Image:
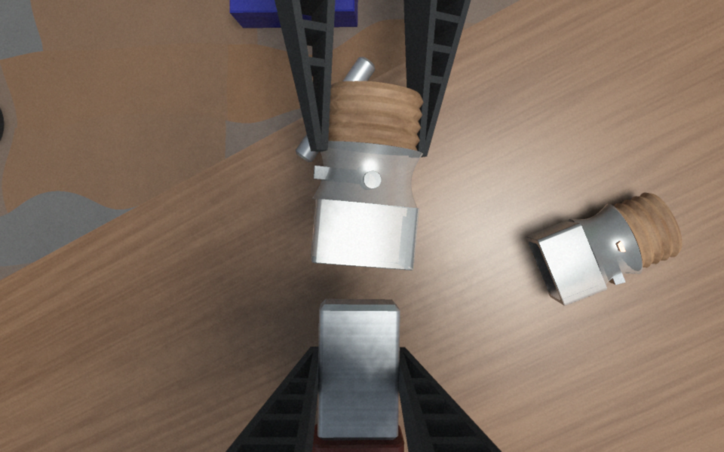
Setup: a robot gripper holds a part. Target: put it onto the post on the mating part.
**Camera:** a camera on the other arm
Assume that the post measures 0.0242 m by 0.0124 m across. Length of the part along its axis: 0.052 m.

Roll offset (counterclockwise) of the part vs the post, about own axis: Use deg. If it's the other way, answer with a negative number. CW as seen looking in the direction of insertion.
5
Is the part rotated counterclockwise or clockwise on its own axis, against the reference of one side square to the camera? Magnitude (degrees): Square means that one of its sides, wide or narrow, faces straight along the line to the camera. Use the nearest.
counterclockwise, 8°
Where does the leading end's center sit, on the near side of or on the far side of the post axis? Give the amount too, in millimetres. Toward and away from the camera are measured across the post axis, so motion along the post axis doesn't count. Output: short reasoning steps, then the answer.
Leading end at (359, 262), post at (359, 301)
Gap along the axis ≈ 12.0 mm
Pushed straight on, it lands at (359, 301)
Its miss has a component of 0.0 px to the near side
Scale that way ≈ 0.6 px/mm
Offset = 0.0 / 0.6 = 0.0 mm
Final answer: 0.0 mm
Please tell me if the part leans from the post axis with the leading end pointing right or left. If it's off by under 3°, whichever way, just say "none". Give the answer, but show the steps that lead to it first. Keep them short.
Leading end at (359, 262)
50 mm back along its center line: (374, 99)
If it were straight, that would be at (362, 99)
The difference has a component of 12.8 px right
At about 3.28 px/mm, that's 12.8 / 3.28 = 3.9 mm
Its rear end leans asin(3.9 / 50) = 4° that way, so its leading end points left
Final answer: left
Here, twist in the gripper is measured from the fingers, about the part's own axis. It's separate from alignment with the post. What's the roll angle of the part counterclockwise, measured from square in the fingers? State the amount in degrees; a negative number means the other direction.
-17
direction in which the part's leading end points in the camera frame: [-0.09, 1.00, 0.03]
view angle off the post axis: 79°
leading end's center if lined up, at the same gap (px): (359, 262)
